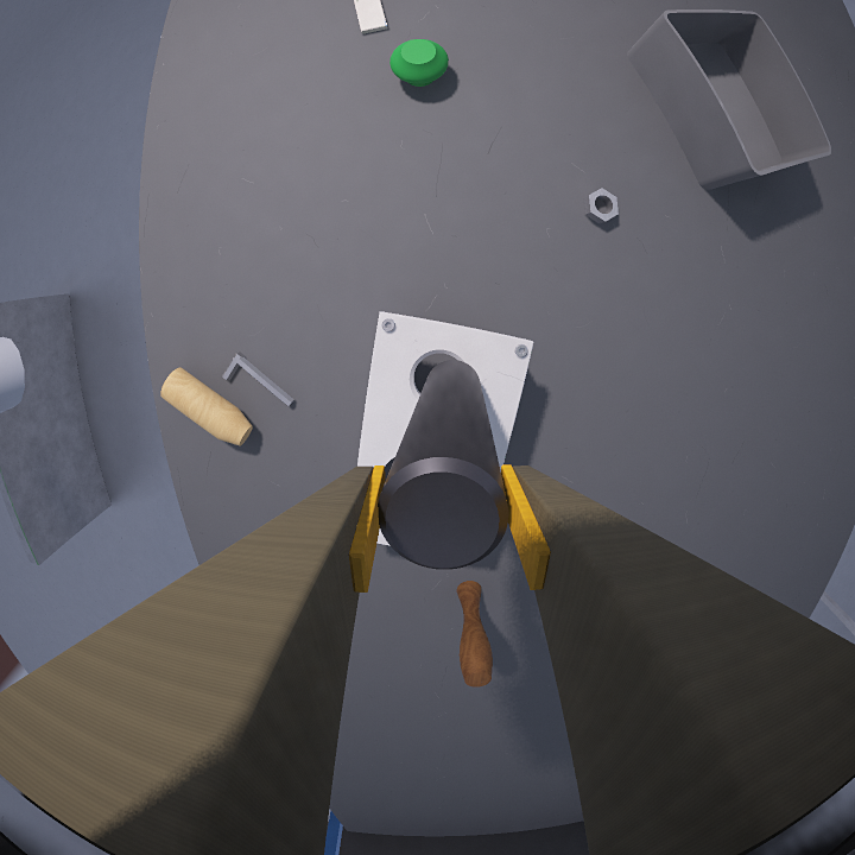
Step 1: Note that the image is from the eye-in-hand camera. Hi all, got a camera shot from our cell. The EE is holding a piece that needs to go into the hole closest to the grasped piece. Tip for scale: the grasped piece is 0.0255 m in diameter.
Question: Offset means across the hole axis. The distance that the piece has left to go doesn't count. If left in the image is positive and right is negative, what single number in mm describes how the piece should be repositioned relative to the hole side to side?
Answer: +6.2 mm

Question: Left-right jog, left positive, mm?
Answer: 6.2 mm

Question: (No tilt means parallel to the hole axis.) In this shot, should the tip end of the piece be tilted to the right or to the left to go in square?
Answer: It should be tilted to the left.
